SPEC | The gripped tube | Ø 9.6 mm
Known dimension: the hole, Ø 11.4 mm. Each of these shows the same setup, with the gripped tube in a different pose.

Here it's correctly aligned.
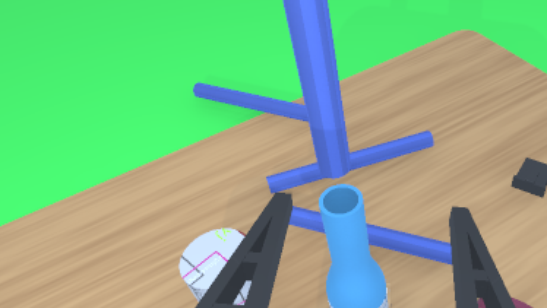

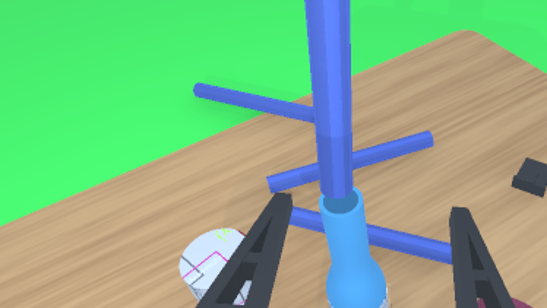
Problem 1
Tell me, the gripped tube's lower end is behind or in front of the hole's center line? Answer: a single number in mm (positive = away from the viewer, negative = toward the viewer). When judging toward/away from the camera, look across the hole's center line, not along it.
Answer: -5.8
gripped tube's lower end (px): (336, 187)
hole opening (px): (340, 200)
